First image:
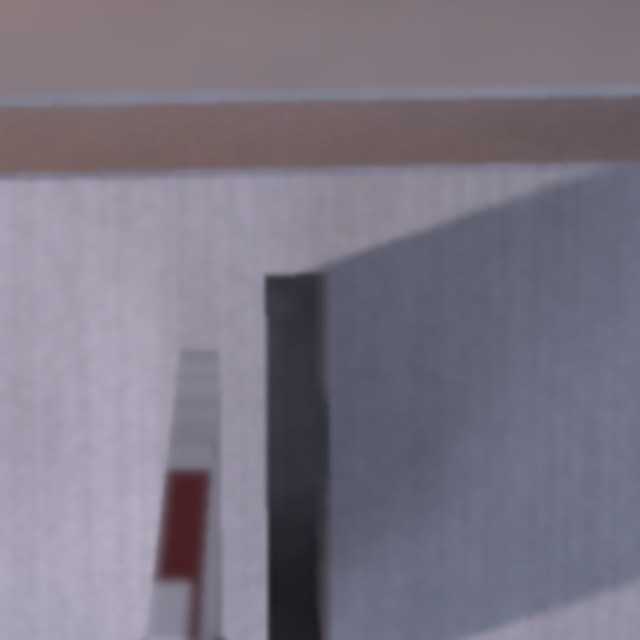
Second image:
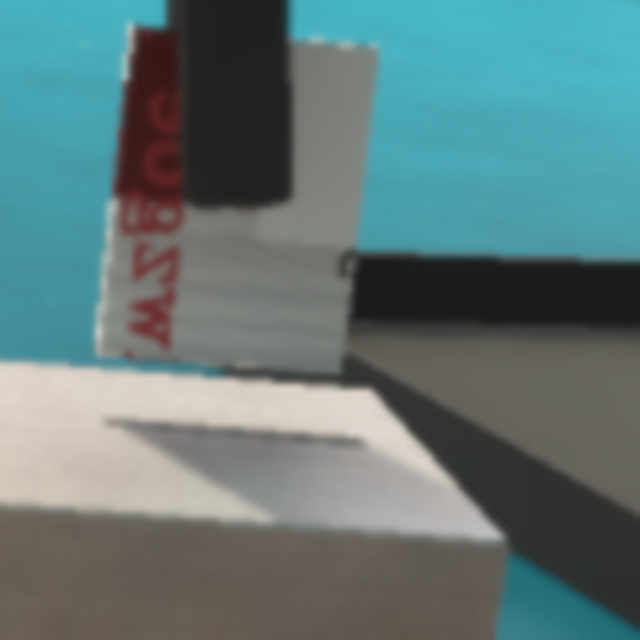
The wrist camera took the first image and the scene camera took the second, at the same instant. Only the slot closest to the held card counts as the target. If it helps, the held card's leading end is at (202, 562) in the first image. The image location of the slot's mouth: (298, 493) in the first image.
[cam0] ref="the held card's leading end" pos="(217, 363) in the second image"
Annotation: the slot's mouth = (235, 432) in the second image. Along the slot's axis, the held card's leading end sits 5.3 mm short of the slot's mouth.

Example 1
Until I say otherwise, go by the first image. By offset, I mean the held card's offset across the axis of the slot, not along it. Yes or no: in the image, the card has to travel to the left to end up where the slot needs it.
No
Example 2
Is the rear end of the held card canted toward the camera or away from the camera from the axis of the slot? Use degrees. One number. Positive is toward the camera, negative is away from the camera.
0
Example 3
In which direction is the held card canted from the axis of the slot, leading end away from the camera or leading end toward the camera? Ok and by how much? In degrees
0°
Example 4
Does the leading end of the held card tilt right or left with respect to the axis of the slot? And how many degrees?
Right, 3°
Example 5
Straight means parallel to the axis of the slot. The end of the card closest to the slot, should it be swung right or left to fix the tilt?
It should be swung left.
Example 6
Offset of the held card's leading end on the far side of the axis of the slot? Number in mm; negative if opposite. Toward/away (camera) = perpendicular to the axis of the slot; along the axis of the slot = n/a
+1.0
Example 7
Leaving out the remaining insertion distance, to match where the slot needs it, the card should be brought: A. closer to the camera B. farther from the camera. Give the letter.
A
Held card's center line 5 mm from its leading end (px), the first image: (199, 606)
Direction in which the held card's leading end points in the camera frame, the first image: [0.01, -0.15, 0.99]
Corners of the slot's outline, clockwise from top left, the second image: (102, 417), (360, 437), (369, 447), (107, 426)
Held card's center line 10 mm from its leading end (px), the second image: (229, 262)
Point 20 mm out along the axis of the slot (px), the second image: (262, 228)
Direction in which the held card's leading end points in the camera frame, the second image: [-0.09, 0.98, 0.19]
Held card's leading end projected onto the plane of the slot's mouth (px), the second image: (211, 416)
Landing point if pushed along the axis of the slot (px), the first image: (201, 519)
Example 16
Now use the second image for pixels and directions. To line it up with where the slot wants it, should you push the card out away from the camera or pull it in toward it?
Pull in
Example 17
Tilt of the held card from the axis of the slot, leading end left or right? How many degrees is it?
Right, 1°
